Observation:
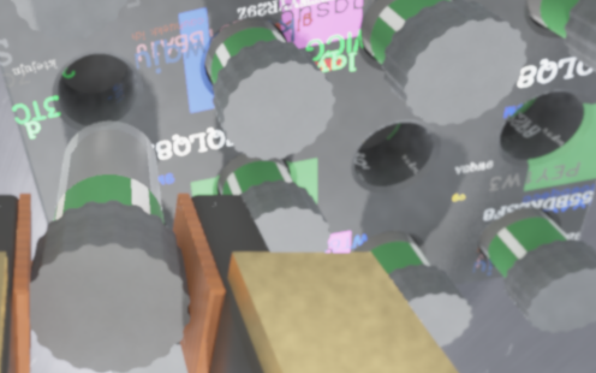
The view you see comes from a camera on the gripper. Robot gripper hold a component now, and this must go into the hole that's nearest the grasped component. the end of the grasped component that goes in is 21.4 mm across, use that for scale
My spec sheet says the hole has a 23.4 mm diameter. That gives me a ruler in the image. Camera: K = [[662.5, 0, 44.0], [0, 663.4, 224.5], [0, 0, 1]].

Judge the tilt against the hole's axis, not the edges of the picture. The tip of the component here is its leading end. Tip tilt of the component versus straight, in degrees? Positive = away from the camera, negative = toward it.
+7°

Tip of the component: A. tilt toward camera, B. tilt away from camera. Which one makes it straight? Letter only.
A

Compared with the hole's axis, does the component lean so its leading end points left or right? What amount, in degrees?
4 degrees right

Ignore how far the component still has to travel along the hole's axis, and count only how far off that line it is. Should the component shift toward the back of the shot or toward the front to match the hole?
Toward the back

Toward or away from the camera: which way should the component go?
Away from the camera
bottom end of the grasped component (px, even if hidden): (109, 162)
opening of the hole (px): (97, 93)
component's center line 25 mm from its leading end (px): (108, 217)
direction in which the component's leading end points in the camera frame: [0.09, -0.52, 0.85]
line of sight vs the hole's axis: 26 degrees
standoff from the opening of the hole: 44.5 mm
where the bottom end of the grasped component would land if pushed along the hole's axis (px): (97, 79)
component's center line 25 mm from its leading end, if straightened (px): (119, 228)
